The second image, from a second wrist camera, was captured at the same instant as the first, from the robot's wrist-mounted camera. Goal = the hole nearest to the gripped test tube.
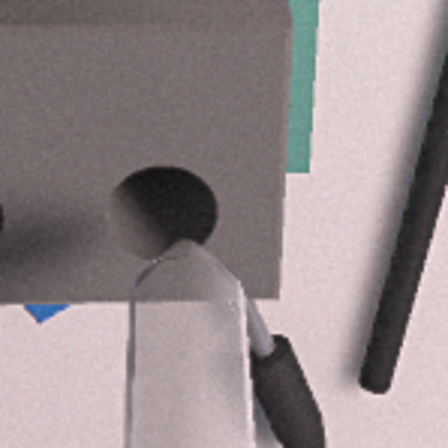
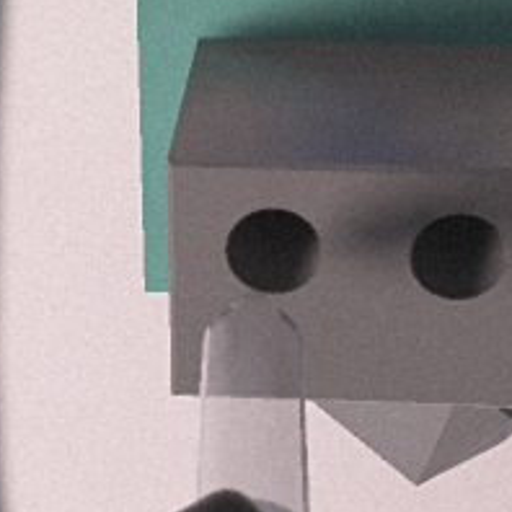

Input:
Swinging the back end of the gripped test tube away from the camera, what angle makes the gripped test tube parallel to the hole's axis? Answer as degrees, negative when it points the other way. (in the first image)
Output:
2

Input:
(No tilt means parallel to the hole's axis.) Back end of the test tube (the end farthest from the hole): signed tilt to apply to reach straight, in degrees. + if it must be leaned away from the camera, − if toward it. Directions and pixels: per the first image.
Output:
2°

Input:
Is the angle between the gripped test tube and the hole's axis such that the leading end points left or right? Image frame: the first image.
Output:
Right

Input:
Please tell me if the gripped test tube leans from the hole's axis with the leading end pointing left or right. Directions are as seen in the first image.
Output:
Right

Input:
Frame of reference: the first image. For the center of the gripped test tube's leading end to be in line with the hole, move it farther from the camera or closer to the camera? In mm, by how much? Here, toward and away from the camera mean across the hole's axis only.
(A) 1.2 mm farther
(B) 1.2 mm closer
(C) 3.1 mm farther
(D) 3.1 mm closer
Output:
A

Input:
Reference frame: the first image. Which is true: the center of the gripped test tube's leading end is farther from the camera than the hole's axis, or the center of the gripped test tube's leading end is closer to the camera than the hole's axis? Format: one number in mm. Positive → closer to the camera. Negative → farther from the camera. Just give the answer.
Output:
1.2

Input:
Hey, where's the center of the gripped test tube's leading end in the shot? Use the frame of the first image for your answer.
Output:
(185, 251)

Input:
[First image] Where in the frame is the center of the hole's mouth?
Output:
(161, 214)

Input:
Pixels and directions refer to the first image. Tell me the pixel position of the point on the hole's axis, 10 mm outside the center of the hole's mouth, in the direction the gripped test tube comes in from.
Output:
(167, 268)

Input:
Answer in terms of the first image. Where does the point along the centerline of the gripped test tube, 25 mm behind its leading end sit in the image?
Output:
(188, 405)

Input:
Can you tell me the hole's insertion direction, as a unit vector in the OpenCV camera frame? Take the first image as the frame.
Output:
[-0.04, -0.50, 0.86]

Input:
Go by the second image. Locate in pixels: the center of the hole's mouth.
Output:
(273, 251)

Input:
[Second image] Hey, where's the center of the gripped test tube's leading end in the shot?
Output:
(253, 300)

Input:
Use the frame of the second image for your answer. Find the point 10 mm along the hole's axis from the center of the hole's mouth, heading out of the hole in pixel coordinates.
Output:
(269, 293)

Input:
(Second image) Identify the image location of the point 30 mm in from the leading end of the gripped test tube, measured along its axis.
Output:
(251, 467)

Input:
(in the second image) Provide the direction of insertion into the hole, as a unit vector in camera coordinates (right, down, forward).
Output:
[0.06, -0.45, 0.89]

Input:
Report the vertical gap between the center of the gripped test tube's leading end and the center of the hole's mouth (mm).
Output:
9.1 mm

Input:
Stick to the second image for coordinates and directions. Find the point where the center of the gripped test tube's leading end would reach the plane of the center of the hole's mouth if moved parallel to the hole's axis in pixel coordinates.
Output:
(258, 261)

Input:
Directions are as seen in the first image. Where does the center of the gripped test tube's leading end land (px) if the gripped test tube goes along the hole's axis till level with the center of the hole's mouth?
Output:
(180, 202)

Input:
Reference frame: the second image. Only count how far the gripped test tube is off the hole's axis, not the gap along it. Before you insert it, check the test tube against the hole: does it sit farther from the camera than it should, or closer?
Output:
Farther
